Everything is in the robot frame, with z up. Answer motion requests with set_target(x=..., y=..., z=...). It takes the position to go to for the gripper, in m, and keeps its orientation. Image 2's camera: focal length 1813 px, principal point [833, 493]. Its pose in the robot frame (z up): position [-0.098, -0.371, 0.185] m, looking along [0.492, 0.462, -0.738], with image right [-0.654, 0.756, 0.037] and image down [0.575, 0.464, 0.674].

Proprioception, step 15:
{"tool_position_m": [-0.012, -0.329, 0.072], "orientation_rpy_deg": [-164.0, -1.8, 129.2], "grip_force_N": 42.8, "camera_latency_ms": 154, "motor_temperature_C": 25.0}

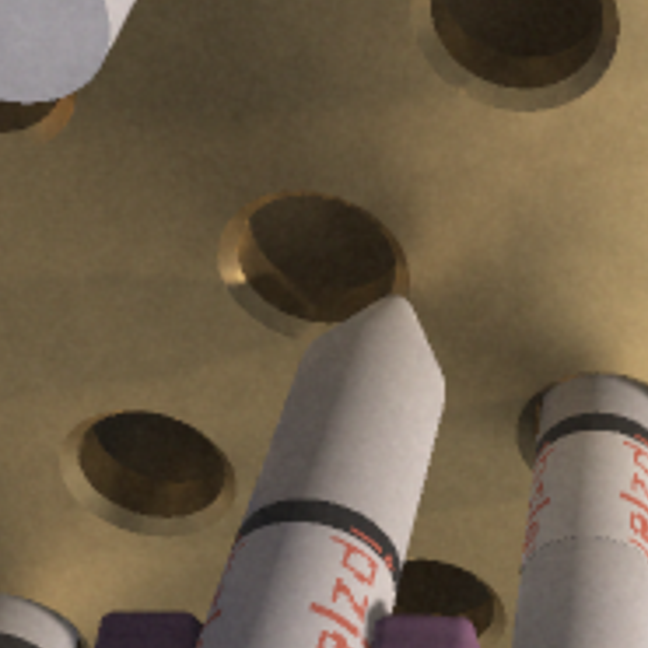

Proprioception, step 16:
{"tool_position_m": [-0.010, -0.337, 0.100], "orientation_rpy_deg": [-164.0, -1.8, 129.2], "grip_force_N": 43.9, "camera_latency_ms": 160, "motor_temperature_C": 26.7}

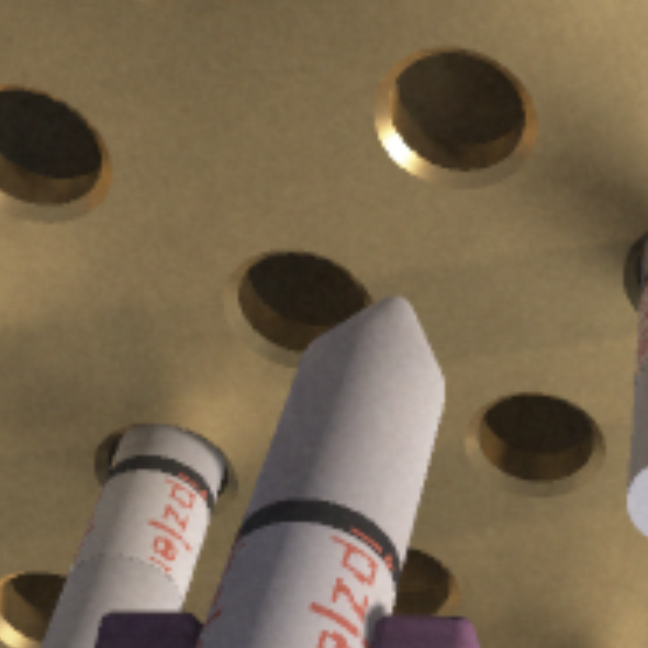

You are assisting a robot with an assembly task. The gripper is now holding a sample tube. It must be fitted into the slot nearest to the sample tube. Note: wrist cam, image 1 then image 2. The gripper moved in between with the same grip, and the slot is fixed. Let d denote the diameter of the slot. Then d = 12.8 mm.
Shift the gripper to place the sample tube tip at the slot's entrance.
set_target(x=-0.011, y=-0.336, z=0.071)
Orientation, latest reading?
[-164.0, -1.8, 129.2]
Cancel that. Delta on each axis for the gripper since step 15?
[0.002, -0.008, 0.028]
